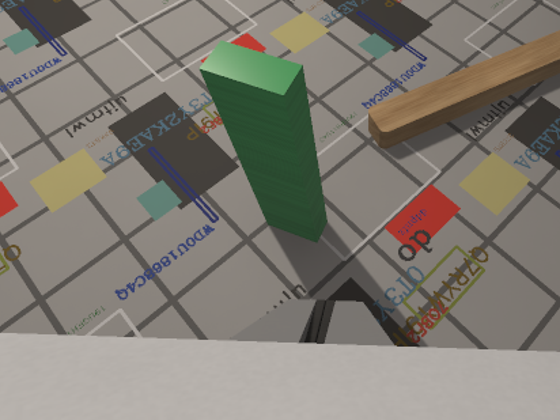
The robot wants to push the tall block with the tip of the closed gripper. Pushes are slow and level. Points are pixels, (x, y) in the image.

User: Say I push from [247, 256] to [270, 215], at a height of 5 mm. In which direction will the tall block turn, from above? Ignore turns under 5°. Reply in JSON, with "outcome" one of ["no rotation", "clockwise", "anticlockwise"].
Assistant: {"outcome": "clockwise"}
